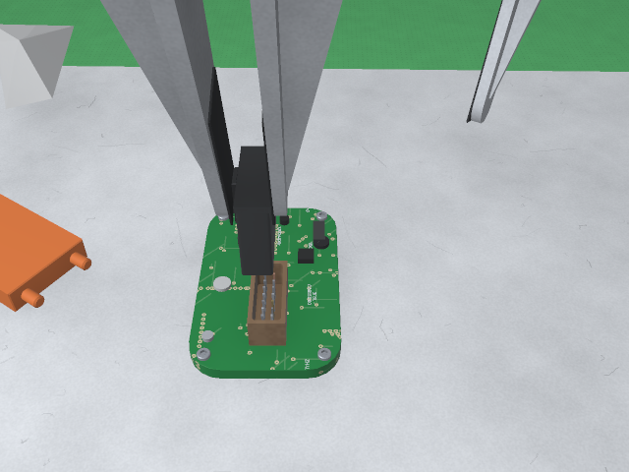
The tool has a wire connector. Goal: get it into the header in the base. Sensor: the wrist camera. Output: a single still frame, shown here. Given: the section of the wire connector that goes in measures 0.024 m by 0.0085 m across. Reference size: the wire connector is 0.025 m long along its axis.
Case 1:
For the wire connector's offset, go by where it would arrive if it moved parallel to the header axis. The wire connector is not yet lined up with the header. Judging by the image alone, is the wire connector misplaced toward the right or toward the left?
Toward the left
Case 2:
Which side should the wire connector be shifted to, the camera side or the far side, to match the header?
The far side, 9.9 mm.
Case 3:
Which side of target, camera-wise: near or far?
Near.
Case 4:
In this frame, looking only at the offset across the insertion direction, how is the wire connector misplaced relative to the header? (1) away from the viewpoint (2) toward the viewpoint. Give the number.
2
